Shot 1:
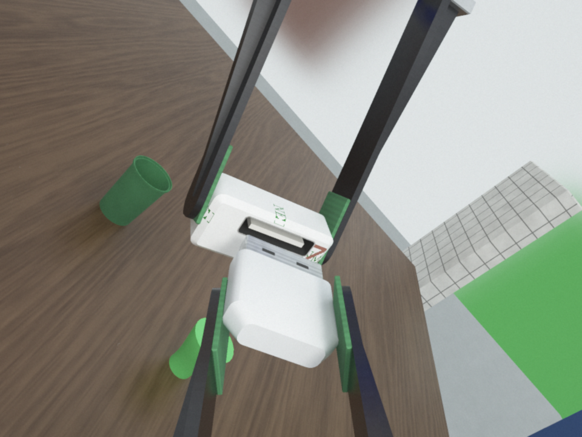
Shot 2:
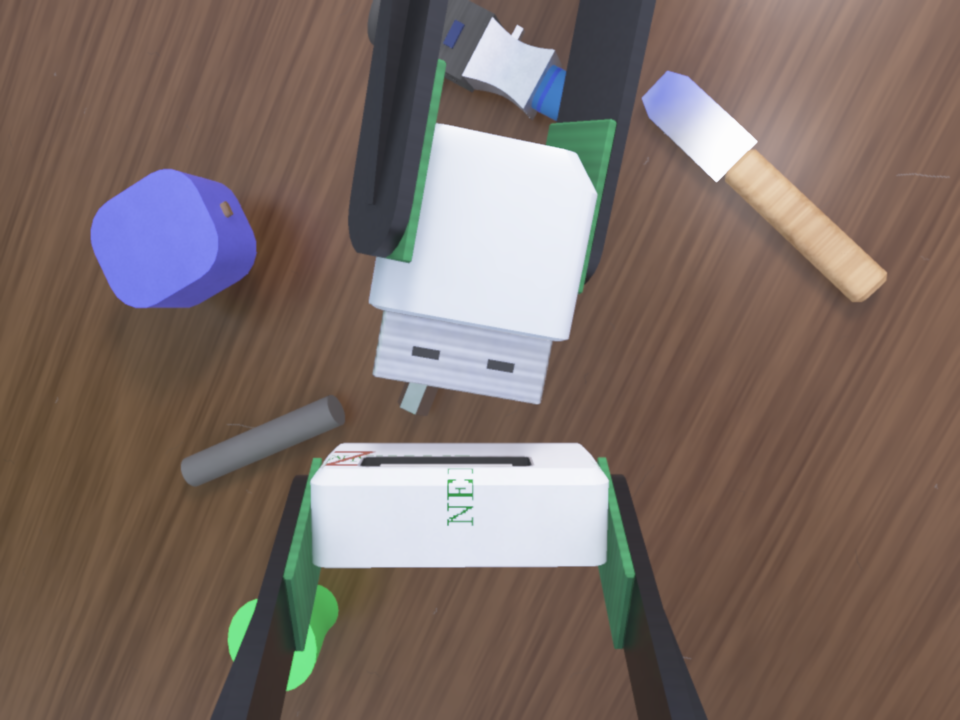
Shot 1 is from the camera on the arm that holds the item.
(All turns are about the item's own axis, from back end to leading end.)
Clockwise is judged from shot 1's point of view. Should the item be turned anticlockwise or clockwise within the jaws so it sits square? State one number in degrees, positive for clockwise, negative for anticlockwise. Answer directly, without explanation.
-27
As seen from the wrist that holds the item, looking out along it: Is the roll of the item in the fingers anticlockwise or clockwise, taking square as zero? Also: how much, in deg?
27° clockwise
